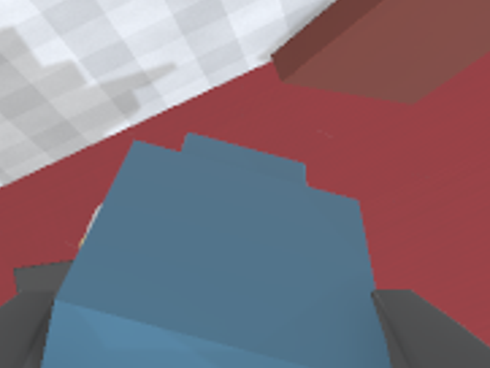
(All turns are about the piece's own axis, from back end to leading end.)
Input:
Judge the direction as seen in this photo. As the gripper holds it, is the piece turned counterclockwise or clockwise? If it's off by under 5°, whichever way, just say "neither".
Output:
clockwise

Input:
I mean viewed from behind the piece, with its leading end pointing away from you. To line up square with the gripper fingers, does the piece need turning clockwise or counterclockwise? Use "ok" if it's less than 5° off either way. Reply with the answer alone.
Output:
counterclockwise

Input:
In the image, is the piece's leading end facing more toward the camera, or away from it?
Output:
away

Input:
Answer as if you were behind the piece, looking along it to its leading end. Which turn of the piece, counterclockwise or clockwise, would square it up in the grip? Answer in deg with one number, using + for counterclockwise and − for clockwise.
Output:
15

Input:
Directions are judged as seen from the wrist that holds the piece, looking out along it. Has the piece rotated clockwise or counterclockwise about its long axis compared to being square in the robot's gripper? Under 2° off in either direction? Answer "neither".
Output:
clockwise
